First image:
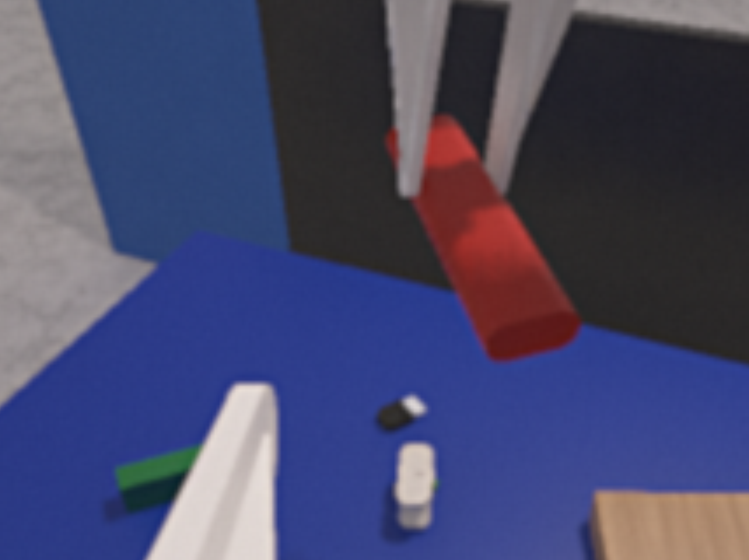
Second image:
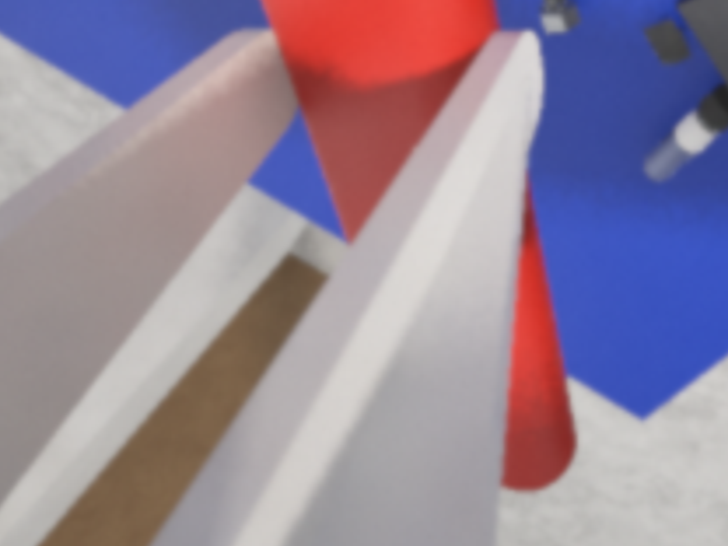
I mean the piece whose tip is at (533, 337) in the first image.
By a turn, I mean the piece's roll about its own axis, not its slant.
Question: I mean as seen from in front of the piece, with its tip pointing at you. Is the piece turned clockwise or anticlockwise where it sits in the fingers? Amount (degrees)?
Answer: anticlockwise, 13°

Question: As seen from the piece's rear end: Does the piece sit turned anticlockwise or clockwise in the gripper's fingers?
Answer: clockwise
